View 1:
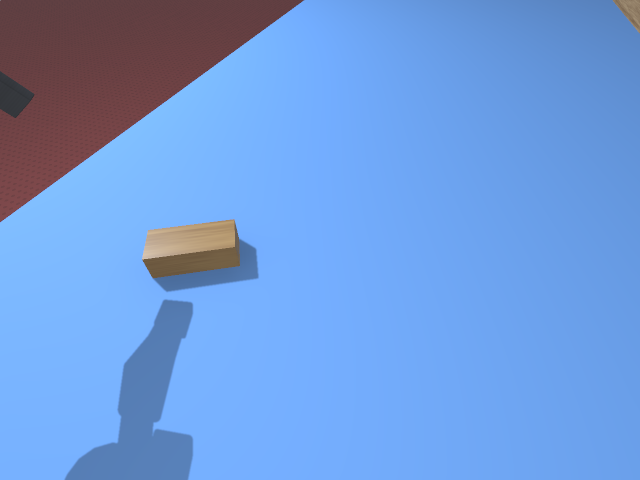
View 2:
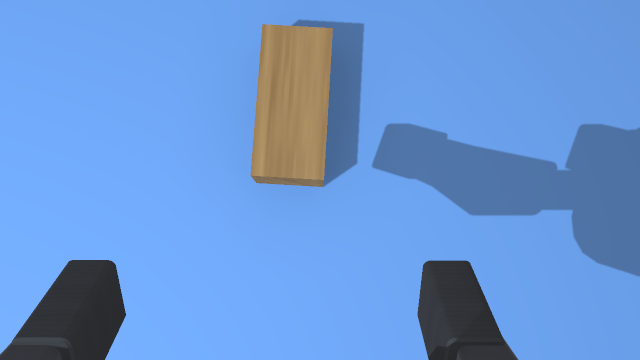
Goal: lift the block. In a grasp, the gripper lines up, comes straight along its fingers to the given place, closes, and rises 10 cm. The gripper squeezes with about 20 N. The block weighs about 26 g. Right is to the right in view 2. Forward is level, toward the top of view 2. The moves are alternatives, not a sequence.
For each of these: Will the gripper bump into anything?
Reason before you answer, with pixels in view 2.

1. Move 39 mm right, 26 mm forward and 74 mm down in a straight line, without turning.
Path of the gripper's tip: (271, 289) to (395, 204)
Height above the table: 115 mm to 41 mm
Nothing is in the way.
Answer: No.

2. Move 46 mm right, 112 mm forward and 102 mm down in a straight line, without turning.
Path of the gripper's tip: (271, 289) to (397, 18)
Height above the table: 115 mm to 13 mm
After 138 mm, a finger hits the block at (305, 55).
Answer: Yes.

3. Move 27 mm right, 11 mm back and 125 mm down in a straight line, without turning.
Path of the gripper's tip: (271, 289) to (353, 297)
Height above the table: 115 mm to -10 mm
After 115 mm, a finger hits the table at (428, 311).
Answer: Yes.

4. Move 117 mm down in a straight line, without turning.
Path of the gripper's tip: (271, 289) to (293, 273)
Height above the table: 115 mm to -2 mm
After 111 mm, a finger hits the table at (372, 288).
Answer: Yes.
